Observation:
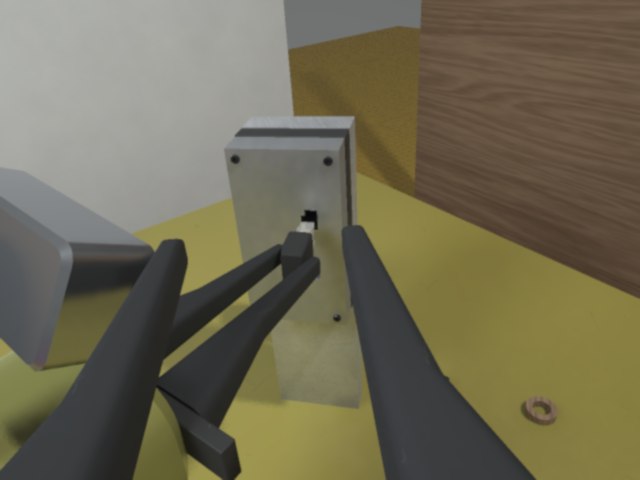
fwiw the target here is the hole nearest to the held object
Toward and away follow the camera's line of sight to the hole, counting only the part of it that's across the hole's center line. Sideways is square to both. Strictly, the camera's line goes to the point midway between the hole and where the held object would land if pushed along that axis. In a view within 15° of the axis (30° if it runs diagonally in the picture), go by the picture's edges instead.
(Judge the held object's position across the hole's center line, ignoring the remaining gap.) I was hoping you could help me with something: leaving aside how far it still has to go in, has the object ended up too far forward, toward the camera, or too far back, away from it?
back
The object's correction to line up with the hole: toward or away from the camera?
Toward
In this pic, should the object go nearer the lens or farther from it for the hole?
Nearer
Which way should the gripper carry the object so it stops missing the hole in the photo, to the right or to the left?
It should carry it to the left.
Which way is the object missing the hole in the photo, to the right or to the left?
It's missing it to the right.
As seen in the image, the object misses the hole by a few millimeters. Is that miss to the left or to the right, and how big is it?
To the right, 1 mm
